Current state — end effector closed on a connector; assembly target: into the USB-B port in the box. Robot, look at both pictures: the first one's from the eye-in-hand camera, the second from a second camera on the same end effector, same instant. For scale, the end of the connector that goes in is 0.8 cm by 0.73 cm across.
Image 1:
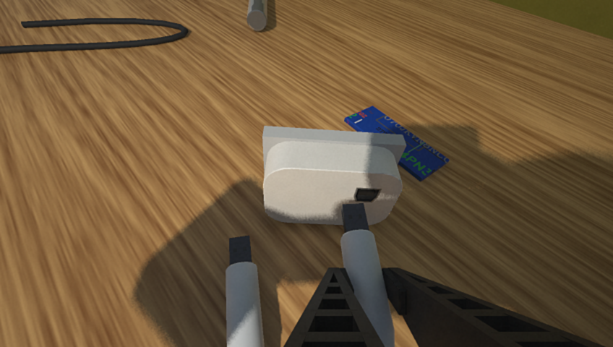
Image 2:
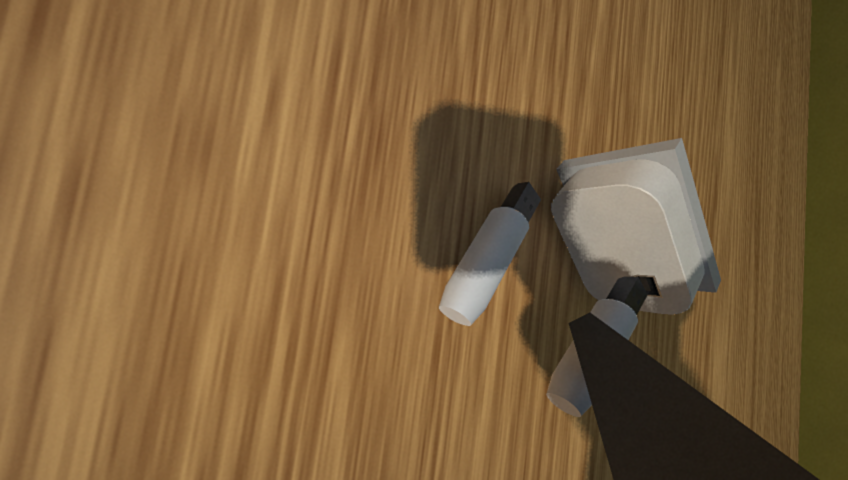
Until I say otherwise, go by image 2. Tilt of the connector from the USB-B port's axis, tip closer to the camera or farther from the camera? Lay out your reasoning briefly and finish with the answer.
If it were straight, the connector would be seen about 49° from end-on
It's seen about 54° from end-on
Its back end leans 54 - 49 = 5° farther from the camera, so its tip points closer to the camera
Answer: Closer
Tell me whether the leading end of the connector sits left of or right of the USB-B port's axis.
Left
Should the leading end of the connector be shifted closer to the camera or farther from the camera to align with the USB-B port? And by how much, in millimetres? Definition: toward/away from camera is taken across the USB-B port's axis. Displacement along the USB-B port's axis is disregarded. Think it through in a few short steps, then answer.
Image 2: tip at [632, 284], USB-B port at [644, 285]
Image 1: tip at [351, 208], USB-B port at [366, 195]
Let g be the gap along the axis, d the offset away from image 2's camera, and s the offset to the right in image 2
s ≈ -3.2 mm
In image 2 it looks 1.3 mm out along the axis: 0.75 g + 0.66 d + 0.01 s = 1.3
In image 1 it looks -6.3 mm across the axis (right is positive): 0.62 d + 0.79 s = -6.3
Solving: g = 7.1 mm, d = -6.1 mm
Answer: 6.1 mm farther
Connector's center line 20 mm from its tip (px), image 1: [360, 259]
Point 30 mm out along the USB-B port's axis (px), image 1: [379, 268]
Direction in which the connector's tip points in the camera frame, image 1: [-0.05, -0.78, 0.62]
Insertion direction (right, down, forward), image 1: [0.00, -0.75, 0.67]
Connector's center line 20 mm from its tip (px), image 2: [606, 330]
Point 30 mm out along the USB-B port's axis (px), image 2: [610, 350]
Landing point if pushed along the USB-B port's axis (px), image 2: [639, 270]
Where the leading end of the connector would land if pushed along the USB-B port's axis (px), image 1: [349, 193]
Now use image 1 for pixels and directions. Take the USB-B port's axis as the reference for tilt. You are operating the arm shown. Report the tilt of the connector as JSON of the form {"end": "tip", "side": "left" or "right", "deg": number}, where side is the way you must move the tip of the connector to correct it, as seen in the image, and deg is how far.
{"end": "tip", "side": "right", "deg": 2}
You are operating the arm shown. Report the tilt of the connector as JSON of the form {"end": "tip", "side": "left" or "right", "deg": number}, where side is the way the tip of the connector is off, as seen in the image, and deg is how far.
{"end": "tip", "side": "left", "deg": 2}
